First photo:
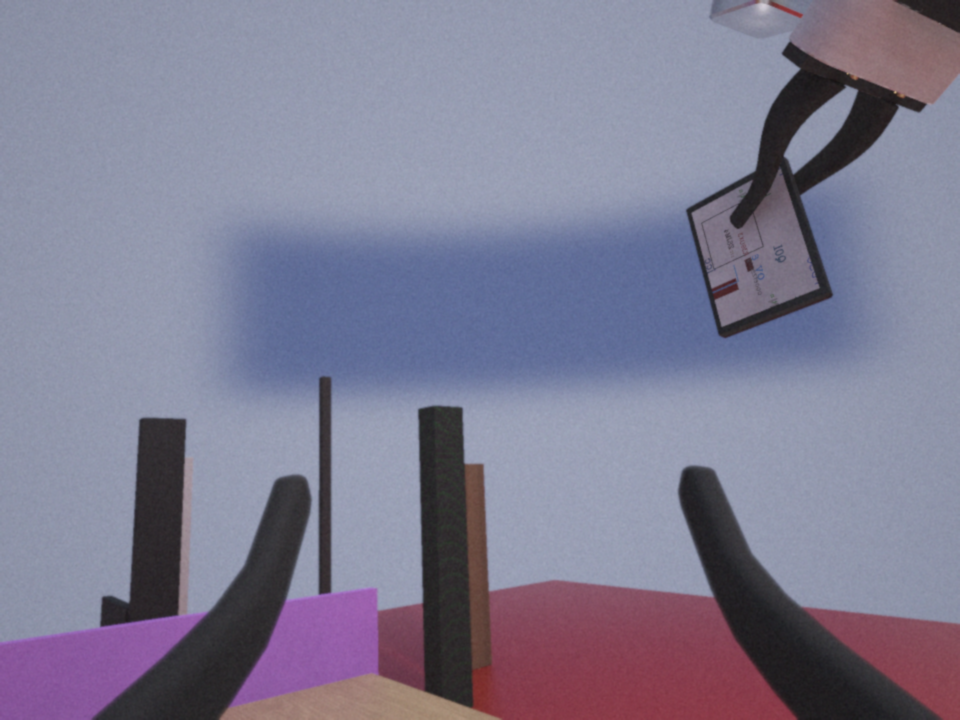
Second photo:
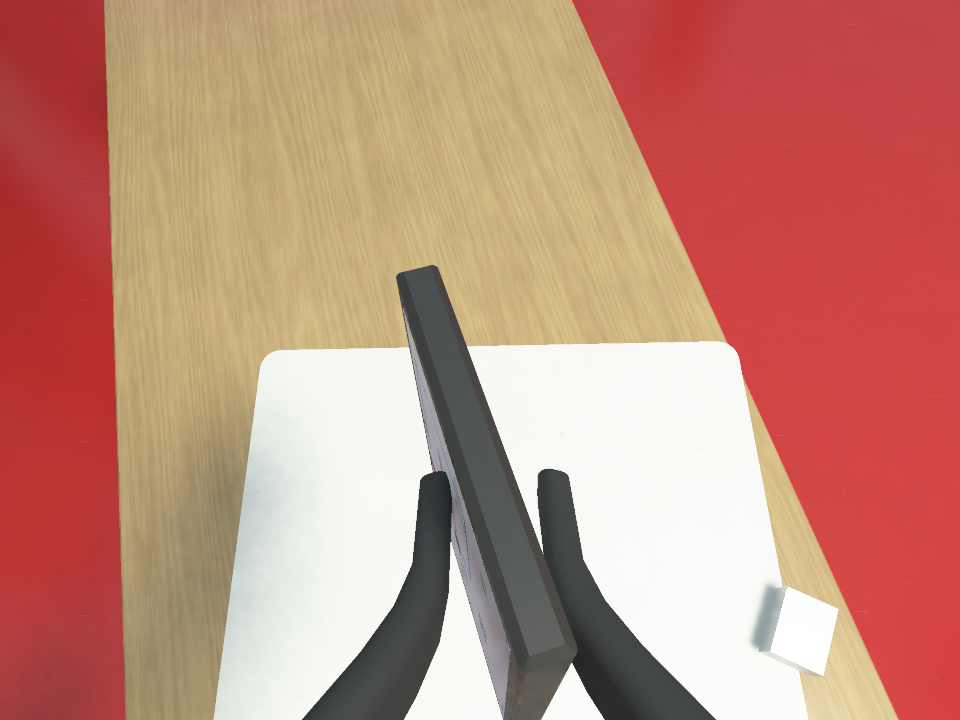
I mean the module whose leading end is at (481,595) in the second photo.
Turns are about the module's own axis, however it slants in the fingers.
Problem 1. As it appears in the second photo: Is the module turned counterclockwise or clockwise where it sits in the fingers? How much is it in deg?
16 degrees counterclockwise
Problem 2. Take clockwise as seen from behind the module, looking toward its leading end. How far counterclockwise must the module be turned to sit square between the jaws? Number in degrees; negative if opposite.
-16
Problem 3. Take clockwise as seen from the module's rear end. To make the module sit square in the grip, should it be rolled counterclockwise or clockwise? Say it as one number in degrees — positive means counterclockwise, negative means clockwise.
-16
